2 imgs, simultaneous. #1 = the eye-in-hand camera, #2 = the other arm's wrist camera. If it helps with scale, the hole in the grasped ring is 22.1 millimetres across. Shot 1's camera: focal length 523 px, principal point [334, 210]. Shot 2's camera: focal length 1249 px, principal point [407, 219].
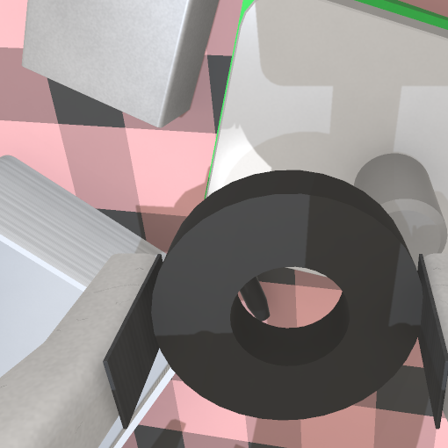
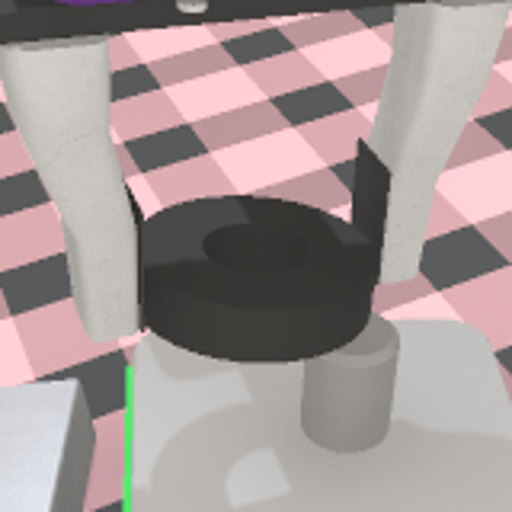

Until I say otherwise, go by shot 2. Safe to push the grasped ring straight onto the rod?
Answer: Not yet. Swing the grasped ring's rear end 7 degrees closer to the camera, pivoting on its leading end. Move the grasped ring 22.4 mm right and 10.8 mm farther from the camera. Then push it straight on.
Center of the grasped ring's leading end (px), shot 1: [290, 283]
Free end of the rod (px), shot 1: [402, 242]
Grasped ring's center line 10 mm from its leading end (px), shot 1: [290, 312]
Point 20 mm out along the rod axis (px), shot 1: [414, 298]
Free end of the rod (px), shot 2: [354, 330]
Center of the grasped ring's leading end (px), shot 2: [252, 299]
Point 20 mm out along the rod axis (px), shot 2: [361, 257]
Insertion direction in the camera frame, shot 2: [-0.10, 0.84, 0.54]
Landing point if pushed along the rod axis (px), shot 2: [249, 354]
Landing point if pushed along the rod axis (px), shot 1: [295, 243]
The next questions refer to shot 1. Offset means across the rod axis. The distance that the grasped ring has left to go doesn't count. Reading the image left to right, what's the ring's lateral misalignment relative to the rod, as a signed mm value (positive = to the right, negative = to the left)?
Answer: -24.9 mm
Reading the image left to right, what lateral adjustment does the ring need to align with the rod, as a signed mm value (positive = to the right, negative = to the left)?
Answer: +24.9 mm
